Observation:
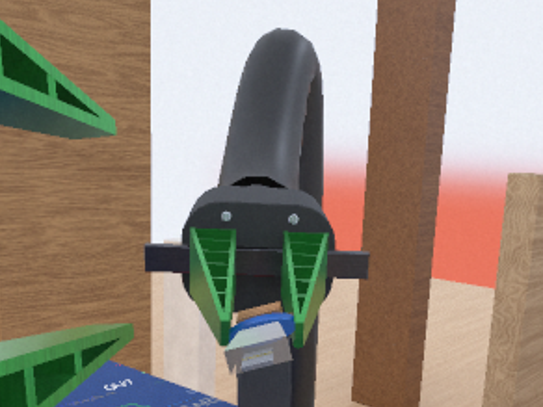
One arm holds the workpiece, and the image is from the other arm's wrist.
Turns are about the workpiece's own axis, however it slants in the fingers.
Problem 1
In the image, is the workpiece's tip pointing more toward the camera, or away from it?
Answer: Toward
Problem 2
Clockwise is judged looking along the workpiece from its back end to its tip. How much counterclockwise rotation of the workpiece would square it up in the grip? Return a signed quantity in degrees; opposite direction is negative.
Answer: 16.4
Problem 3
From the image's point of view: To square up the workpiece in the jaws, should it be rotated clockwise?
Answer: Yes
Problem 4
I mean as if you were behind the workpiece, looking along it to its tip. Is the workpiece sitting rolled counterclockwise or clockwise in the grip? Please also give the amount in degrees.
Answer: 16.4° clockwise
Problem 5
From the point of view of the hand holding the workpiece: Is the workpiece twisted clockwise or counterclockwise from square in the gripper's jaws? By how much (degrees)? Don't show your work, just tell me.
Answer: 16.4° clockwise
